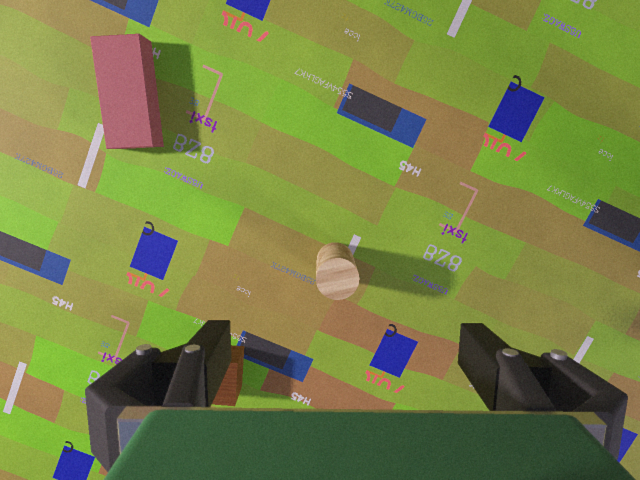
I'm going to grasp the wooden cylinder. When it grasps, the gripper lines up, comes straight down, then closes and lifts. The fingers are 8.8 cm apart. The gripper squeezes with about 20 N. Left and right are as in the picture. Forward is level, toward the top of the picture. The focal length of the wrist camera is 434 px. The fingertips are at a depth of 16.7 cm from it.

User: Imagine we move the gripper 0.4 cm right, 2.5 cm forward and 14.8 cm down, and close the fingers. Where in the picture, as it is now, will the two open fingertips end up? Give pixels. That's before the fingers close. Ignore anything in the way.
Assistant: [278, 220] and [402, 221]

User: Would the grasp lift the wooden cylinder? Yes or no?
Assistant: No

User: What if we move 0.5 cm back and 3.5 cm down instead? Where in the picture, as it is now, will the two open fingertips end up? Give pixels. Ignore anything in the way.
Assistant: [246, 318] and [434, 320]
